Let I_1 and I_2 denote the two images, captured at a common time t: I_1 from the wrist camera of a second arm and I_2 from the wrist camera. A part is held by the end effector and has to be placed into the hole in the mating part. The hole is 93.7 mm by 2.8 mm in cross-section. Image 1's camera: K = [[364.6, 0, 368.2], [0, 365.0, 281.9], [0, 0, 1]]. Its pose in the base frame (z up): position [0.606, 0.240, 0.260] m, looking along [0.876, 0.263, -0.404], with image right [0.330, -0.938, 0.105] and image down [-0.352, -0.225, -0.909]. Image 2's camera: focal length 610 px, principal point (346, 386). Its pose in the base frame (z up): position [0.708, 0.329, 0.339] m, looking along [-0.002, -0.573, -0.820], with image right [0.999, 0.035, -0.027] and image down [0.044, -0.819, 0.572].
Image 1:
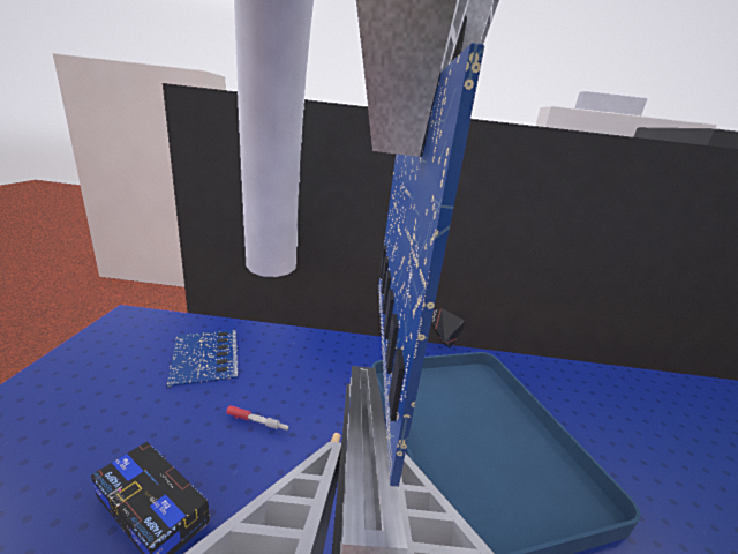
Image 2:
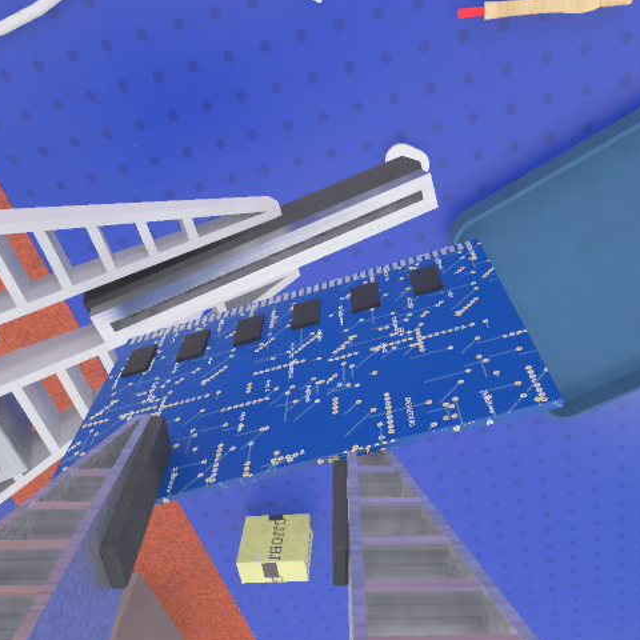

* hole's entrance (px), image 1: (366, 414)
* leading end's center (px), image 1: (384, 346)
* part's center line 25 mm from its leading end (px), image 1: (396, 265)
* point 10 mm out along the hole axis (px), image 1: (369, 380)
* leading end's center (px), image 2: (296, 293)
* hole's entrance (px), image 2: (273, 259)
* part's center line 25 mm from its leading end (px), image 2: (290, 343)
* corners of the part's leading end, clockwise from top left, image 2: (136, 336), (467, 240), (469, 246), (139, 341)
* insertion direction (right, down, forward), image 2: [-0.32, -0.44, 0.84]
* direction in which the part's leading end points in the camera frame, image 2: [-0.02, -0.57, 0.82]
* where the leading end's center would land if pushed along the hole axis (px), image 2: (277, 270)
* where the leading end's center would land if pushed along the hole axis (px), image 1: (378, 415)
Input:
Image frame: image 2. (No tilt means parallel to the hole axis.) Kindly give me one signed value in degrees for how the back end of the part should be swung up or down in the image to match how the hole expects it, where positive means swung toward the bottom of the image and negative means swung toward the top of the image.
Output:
-6°
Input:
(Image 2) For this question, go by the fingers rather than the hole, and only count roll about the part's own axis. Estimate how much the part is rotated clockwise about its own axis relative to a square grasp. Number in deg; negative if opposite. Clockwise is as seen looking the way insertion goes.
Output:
-17
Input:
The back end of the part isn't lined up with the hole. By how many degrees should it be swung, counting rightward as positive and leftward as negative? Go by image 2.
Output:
+18°
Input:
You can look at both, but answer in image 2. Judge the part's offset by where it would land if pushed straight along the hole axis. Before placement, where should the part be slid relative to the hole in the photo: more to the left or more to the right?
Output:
It should be slid more to the left.
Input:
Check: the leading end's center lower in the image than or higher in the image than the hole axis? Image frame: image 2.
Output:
lower
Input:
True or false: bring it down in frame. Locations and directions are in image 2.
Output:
False
